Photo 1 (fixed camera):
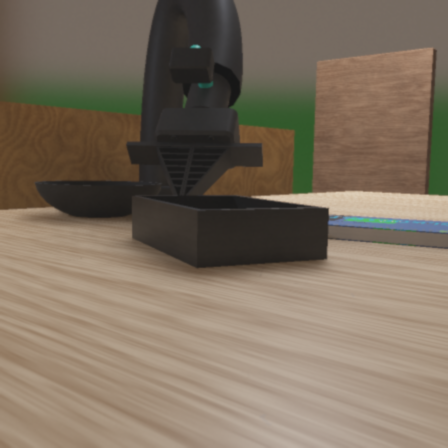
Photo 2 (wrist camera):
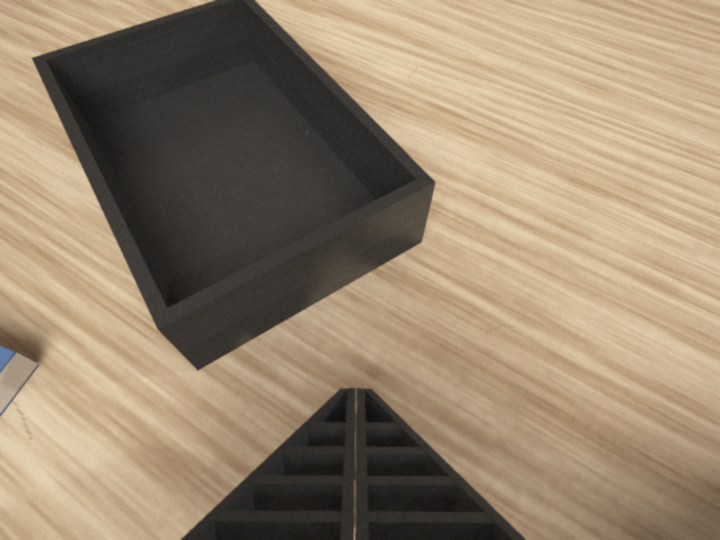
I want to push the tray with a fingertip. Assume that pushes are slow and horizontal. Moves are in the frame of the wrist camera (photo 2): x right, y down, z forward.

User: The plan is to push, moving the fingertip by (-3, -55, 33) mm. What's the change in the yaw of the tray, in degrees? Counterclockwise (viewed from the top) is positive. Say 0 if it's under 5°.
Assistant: 11

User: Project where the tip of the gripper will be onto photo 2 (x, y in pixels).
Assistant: (348, 202)

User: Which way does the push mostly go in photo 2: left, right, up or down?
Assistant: up

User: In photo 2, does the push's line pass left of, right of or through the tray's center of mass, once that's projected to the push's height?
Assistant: Right of it

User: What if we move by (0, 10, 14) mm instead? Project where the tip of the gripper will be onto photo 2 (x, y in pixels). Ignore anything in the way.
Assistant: (355, 433)

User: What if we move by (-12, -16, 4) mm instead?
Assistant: (305, 345)
